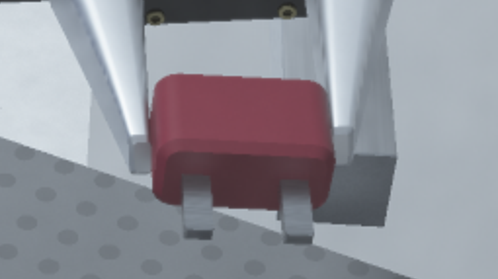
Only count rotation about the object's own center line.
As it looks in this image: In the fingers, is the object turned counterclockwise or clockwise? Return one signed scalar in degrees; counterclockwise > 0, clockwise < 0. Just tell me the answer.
-6.9

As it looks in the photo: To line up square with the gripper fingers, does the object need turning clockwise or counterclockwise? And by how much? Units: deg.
6.9° counterclockwise
